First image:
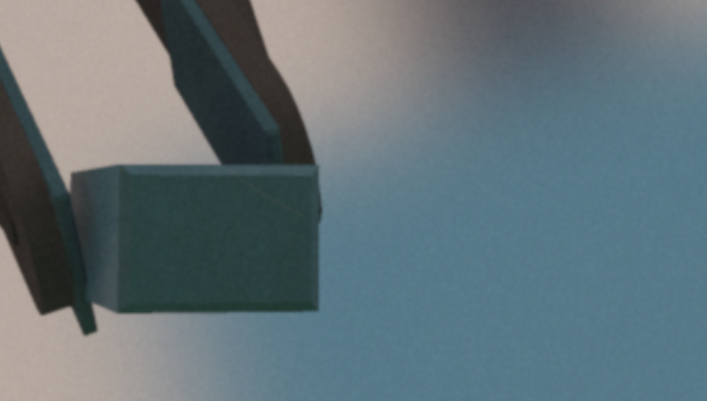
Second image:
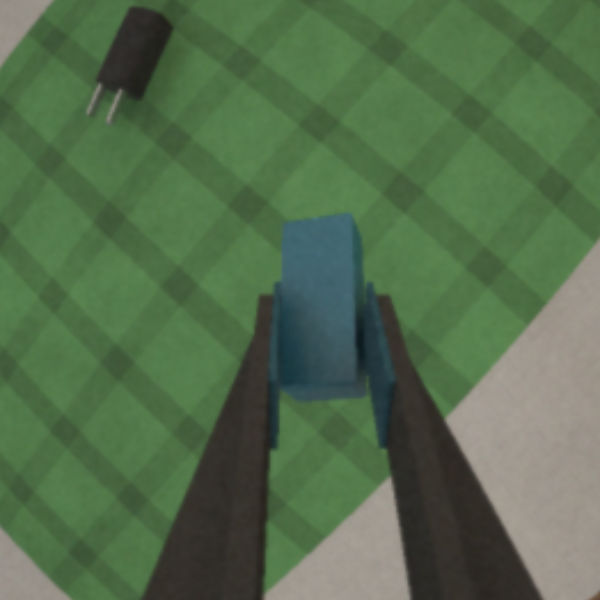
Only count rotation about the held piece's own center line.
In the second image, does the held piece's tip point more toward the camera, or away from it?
away
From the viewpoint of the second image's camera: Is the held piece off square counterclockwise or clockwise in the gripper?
counterclockwise
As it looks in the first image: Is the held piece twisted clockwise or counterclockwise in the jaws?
clockwise
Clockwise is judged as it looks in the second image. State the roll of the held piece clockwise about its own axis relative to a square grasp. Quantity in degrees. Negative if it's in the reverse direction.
-17
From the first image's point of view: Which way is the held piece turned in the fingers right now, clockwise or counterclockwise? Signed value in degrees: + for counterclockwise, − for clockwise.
-17
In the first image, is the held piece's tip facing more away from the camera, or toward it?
toward
